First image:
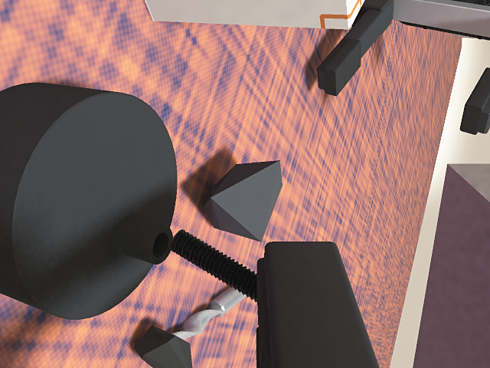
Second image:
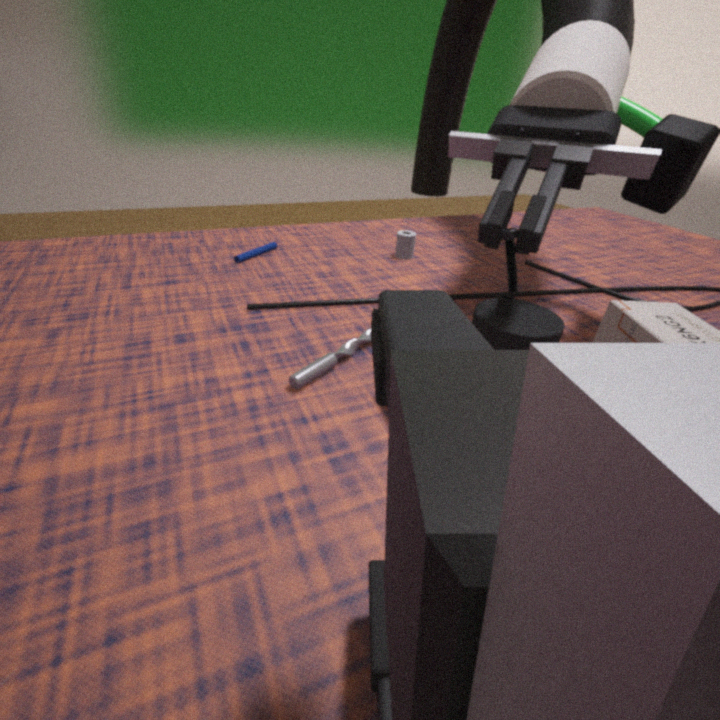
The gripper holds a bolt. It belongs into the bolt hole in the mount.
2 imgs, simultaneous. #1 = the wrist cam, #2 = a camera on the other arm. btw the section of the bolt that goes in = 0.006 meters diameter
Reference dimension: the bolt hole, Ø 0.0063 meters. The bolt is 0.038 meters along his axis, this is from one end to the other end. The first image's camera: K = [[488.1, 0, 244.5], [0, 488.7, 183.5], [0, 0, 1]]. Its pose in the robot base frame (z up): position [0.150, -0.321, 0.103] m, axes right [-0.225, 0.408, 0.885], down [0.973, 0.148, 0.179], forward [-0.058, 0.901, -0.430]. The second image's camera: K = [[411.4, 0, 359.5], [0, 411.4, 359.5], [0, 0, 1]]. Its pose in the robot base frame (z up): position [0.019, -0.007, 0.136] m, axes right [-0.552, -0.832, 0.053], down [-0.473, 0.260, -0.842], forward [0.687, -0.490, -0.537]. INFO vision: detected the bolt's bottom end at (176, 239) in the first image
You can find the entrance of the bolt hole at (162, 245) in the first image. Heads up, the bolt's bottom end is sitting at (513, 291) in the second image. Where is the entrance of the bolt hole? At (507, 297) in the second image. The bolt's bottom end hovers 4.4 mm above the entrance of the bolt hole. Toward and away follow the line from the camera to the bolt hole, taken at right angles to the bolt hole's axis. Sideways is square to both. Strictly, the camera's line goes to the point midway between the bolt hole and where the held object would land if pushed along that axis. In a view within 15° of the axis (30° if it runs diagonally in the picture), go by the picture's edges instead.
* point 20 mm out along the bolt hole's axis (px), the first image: (233, 265)
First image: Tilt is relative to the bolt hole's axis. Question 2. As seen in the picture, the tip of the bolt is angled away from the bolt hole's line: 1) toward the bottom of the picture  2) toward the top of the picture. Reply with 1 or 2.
2
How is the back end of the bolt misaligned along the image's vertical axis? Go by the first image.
Tilted down
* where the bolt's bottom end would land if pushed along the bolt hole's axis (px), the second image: (511, 298)
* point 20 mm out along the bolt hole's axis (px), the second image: (515, 266)
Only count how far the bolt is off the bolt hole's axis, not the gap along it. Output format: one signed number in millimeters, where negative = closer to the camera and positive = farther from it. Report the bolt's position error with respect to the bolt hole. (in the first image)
-1.6
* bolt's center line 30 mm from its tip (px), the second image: (509, 242)
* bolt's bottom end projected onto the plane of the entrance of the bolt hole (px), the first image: (161, 235)
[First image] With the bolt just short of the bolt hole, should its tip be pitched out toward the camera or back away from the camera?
Back away from the camera
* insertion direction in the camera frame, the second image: [-0.05, 0.84, 0.54]
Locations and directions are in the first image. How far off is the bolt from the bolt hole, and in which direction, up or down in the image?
2.3 mm up
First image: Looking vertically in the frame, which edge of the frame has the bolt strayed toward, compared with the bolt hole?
The top edge
